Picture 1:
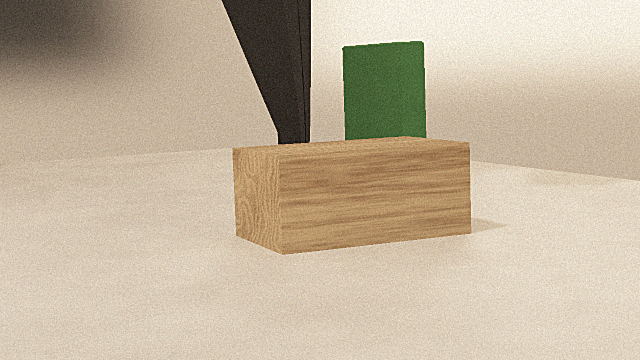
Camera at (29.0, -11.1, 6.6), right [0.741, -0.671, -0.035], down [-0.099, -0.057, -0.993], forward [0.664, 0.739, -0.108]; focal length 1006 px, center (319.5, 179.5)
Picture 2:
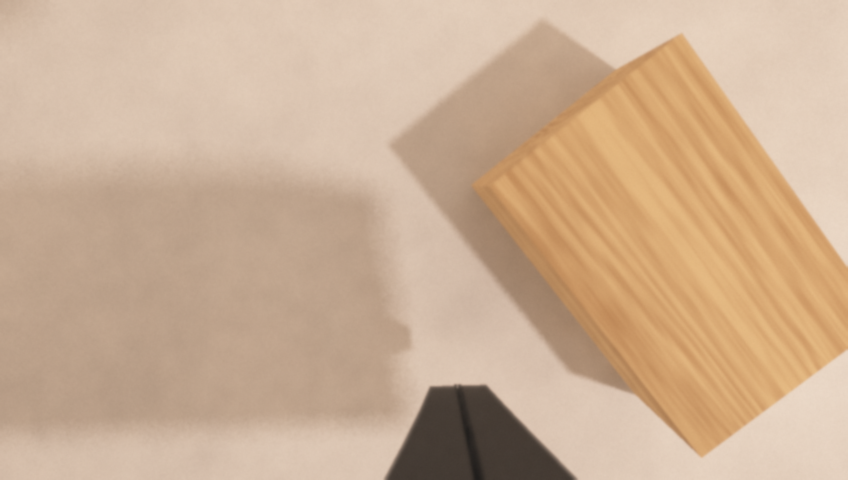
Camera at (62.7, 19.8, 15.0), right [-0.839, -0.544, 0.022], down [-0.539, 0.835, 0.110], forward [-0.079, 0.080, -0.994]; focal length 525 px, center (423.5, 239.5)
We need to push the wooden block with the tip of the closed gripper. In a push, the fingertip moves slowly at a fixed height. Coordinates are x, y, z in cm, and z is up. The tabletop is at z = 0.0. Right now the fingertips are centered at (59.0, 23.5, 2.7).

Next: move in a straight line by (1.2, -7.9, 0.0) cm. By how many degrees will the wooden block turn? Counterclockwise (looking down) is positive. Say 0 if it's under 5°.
-40
